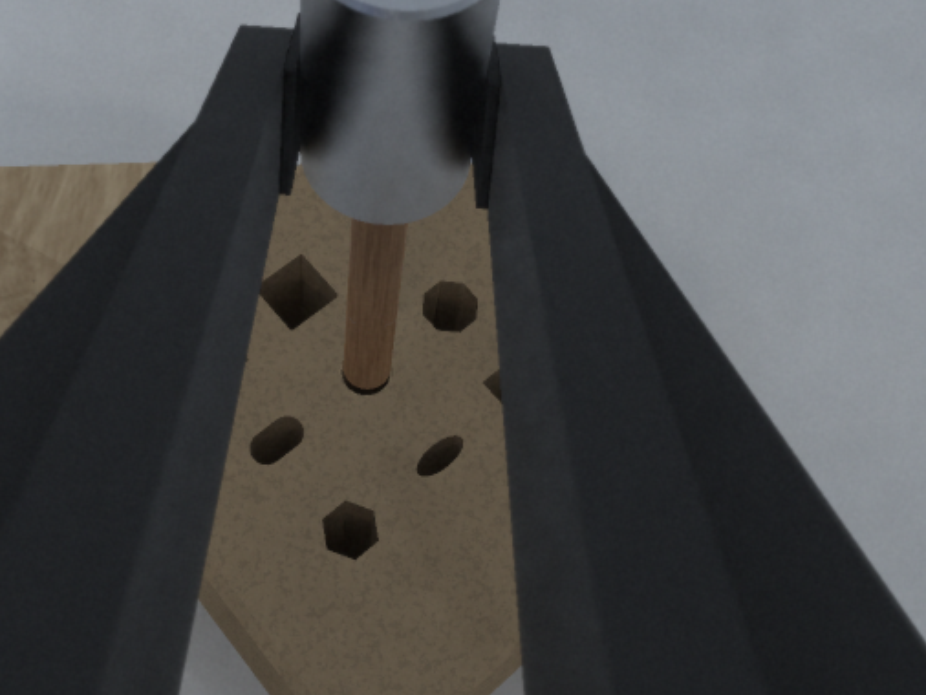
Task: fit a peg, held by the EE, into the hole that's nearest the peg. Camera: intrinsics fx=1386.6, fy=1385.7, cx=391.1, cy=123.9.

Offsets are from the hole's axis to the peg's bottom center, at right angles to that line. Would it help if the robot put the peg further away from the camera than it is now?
Yes
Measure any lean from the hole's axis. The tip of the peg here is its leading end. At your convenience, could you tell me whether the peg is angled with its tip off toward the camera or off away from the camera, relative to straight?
Toward
